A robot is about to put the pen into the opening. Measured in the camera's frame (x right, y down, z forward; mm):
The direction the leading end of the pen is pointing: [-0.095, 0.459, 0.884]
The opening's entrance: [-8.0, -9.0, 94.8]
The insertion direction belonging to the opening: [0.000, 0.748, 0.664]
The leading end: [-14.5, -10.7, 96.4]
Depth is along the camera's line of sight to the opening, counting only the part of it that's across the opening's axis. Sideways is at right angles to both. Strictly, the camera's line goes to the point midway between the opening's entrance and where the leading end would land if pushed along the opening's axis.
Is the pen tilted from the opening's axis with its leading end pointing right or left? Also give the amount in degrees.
left, 2 degrees
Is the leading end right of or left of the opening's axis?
left
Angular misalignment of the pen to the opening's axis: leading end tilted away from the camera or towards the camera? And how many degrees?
away, 22 degrees
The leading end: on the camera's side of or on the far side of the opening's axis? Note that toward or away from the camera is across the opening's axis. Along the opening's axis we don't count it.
far side
